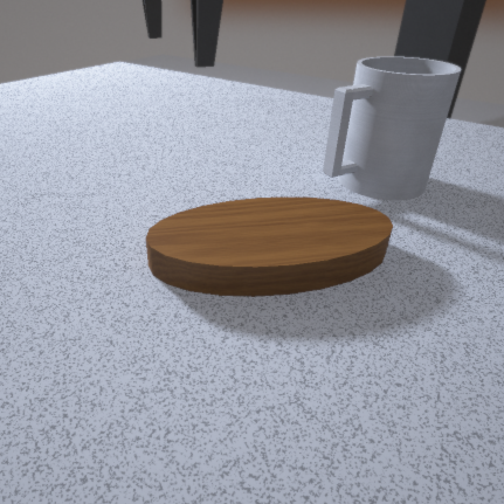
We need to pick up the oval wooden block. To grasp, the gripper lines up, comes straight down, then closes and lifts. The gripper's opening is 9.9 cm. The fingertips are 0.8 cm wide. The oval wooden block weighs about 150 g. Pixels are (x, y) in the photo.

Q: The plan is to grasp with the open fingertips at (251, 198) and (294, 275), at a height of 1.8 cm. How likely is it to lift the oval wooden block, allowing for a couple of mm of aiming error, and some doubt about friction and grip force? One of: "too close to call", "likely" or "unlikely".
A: likely
